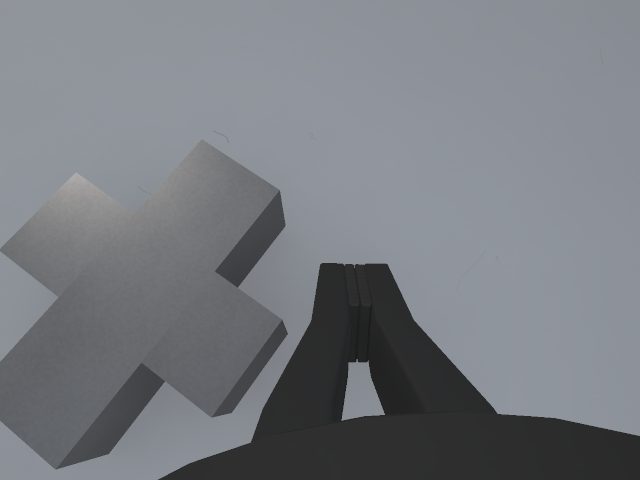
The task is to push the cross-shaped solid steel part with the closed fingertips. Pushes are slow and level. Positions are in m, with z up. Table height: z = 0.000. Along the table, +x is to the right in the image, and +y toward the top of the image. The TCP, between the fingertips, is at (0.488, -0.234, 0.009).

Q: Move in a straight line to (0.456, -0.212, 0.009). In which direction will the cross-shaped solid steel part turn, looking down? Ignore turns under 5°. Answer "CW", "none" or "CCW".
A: CCW
